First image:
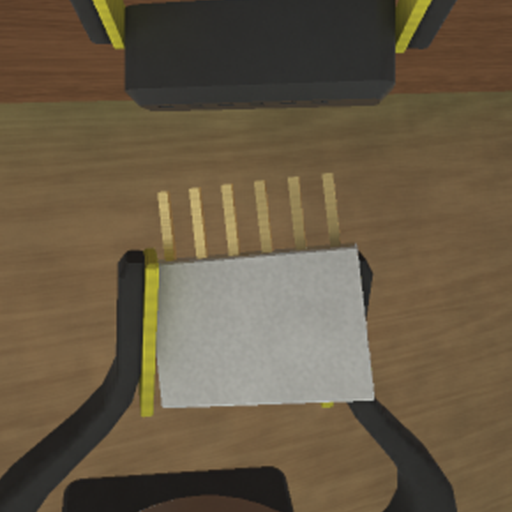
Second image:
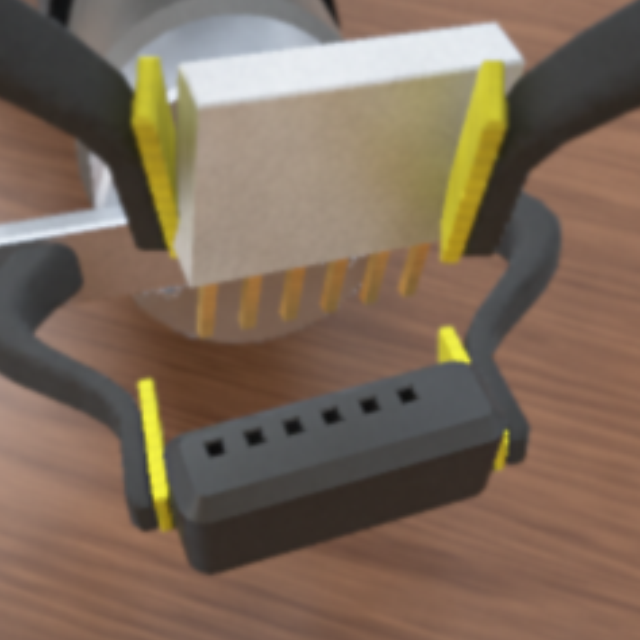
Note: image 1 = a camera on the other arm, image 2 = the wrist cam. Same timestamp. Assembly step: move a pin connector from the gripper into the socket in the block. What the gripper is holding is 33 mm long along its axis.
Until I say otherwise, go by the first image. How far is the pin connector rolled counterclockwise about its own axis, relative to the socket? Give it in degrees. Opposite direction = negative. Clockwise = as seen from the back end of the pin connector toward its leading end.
1.1
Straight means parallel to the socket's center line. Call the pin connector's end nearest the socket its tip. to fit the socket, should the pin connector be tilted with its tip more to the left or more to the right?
right
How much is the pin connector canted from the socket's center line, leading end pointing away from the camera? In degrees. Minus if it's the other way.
-0.5
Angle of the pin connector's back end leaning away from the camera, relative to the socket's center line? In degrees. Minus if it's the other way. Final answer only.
0.5
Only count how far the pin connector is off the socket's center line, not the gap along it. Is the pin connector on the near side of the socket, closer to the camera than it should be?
Yes
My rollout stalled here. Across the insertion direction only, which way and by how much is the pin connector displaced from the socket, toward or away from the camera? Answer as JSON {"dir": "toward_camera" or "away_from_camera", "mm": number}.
{"dir": "toward_camera", "mm": 6.5}
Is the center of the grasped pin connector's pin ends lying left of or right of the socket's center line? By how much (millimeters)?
0.3 mm right
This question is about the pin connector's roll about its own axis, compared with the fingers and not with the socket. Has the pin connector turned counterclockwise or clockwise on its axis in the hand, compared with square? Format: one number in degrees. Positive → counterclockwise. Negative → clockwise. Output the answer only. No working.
22.1
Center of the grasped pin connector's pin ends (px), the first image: (243, 182)
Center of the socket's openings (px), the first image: (241, 104)
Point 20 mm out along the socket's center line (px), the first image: (241, 227)
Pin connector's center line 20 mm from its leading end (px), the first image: (258, 313)
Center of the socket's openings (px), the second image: (313, 420)
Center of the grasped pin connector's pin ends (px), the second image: (308, 311)
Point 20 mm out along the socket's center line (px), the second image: (318, 311)
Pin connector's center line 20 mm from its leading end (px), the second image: (334, 175)
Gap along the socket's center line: 12.8 mm
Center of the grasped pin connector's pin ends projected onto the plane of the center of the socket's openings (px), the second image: (305, 379)
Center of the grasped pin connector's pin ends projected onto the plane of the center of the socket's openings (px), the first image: (243, 98)
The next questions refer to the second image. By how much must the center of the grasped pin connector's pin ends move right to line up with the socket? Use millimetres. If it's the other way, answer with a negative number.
1.2
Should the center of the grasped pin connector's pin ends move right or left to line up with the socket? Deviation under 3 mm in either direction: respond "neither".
neither
